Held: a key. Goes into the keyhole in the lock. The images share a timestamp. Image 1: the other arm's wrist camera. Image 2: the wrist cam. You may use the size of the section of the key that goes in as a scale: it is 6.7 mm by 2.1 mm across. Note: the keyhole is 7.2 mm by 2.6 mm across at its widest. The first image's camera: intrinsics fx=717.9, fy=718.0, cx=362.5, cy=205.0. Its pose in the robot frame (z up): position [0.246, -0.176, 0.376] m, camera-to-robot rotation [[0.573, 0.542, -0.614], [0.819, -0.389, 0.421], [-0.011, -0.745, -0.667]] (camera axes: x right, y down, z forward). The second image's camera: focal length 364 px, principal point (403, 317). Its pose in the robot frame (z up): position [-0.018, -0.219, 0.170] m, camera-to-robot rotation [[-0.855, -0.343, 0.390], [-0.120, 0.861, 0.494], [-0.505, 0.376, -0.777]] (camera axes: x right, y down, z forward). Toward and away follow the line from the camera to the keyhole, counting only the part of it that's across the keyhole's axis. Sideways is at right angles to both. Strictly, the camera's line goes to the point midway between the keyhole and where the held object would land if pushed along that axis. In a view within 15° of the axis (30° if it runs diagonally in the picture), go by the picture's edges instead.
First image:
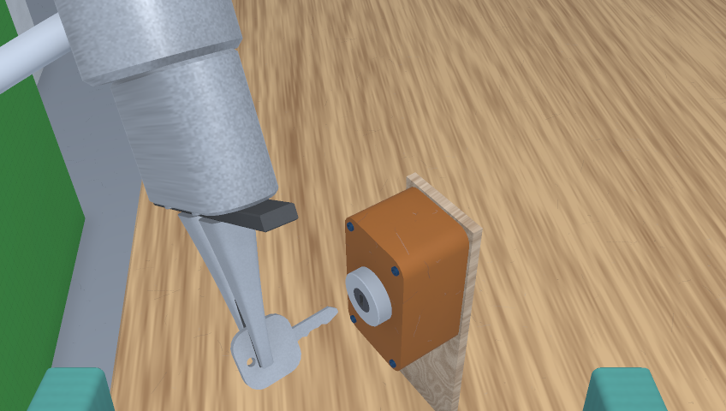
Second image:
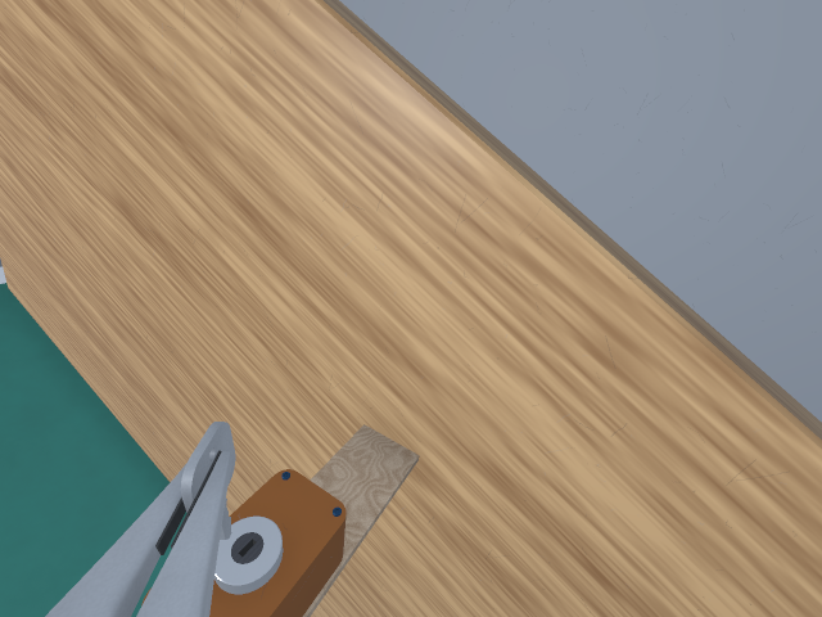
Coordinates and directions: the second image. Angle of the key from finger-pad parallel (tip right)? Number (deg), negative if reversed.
-1
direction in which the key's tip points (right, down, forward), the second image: [-0.08, 0.88, 0.47]
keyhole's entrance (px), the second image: (247, 547)
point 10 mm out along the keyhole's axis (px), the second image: (245, 534)
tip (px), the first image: (336, 309)
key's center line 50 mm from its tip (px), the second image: (204, 443)

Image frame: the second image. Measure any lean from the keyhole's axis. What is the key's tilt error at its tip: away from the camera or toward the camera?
The tip is off by 2° toward the camera.

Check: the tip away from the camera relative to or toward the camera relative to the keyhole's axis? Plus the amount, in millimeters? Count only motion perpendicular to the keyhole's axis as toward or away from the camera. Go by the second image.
toward, 1 mm
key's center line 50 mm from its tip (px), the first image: (239, 367)
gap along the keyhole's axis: 15 mm

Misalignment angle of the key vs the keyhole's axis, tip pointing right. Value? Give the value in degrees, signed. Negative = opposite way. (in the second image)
1
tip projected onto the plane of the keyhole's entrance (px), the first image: (364, 294)
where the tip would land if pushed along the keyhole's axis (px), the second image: (232, 556)
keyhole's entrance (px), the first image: (361, 300)

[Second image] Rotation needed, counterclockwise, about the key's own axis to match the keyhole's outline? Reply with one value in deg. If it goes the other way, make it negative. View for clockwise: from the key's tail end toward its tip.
-31

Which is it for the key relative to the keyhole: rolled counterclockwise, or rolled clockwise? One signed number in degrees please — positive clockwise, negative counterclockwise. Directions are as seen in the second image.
-31
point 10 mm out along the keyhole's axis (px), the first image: (343, 309)
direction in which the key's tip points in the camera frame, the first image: [0.79, -0.42, 0.45]
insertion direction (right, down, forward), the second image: [-0.12, 0.86, 0.49]
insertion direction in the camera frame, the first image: [0.82, -0.39, 0.42]
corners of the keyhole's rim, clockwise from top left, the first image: (359, 293), (363, 296), (363, 307), (359, 303)
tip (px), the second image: (227, 535)

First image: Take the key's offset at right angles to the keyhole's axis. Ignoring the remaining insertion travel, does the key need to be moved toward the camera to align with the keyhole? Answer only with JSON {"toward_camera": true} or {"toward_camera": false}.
{"toward_camera": false}
